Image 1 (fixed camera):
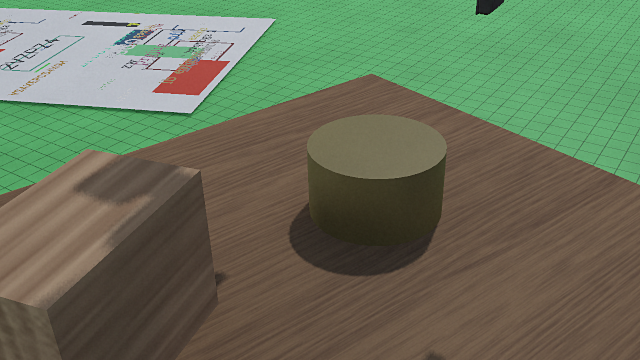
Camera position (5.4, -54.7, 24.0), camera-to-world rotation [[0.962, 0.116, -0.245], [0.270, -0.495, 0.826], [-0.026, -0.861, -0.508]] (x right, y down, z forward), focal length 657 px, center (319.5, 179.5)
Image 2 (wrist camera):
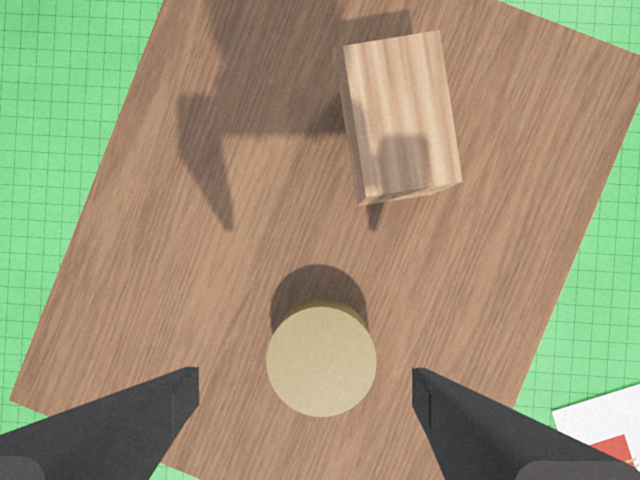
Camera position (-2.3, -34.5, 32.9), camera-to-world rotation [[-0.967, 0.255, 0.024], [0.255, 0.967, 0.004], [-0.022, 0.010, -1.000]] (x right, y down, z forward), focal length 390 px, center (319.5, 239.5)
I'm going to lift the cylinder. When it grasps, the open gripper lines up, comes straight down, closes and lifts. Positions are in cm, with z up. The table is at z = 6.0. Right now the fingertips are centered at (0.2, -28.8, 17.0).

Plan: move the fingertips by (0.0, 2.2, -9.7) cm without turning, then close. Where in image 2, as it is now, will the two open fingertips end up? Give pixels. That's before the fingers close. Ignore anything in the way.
(255, 361) and (388, 361)

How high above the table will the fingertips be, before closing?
1.3 cm

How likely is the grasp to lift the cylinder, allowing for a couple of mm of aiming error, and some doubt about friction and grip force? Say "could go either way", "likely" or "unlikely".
likely

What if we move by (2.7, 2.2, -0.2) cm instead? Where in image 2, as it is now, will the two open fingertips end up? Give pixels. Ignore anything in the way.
(152, 449) and (360, 451)

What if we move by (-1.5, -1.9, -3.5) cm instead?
(241, 315) and (415, 315)
